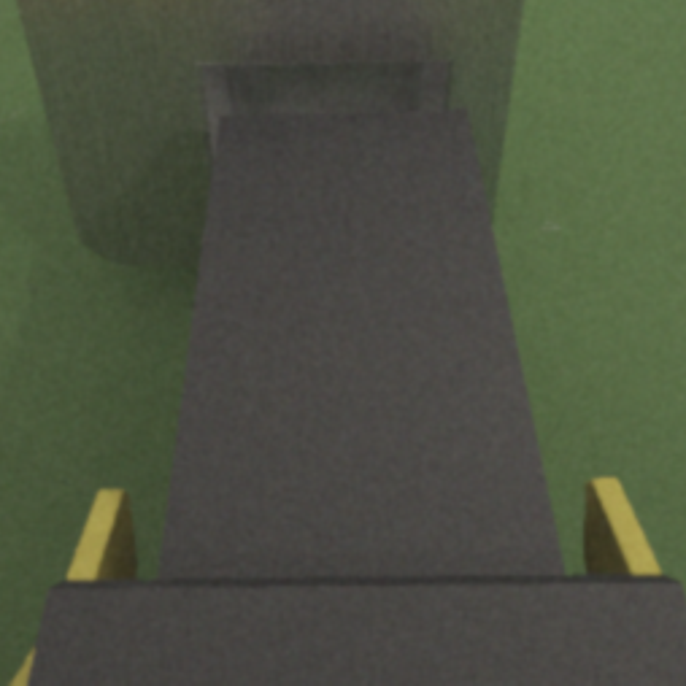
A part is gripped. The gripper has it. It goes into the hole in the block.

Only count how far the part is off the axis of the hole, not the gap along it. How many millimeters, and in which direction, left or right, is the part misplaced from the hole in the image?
3.4 mm, right

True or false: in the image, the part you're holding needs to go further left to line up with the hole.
True

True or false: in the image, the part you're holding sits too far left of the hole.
False

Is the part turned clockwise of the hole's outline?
No.

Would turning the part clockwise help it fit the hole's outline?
Yes.

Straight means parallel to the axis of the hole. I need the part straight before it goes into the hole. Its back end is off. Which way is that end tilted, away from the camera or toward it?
Away from the camera.

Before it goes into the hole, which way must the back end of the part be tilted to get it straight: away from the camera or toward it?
The back end must be tilted 5° toward the camera.
